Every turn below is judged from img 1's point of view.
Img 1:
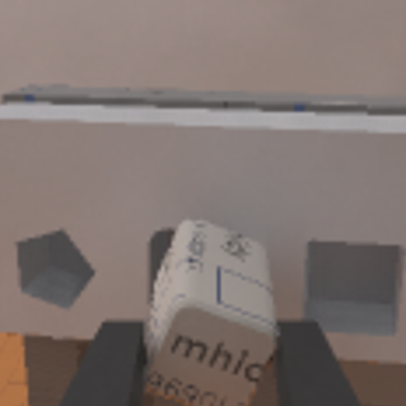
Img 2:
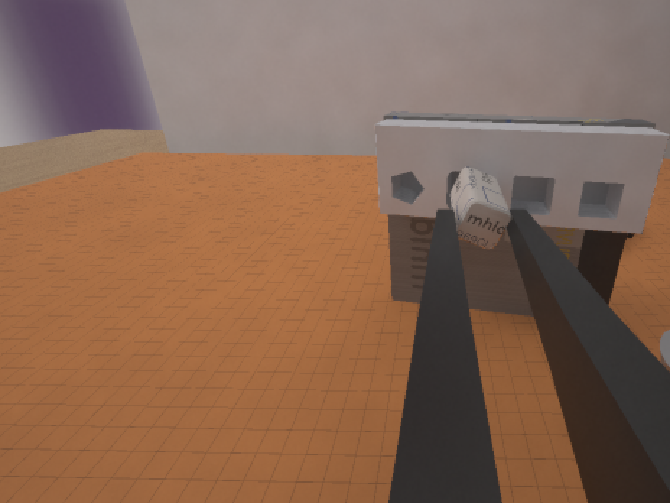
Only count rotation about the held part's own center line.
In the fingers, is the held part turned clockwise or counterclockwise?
clockwise
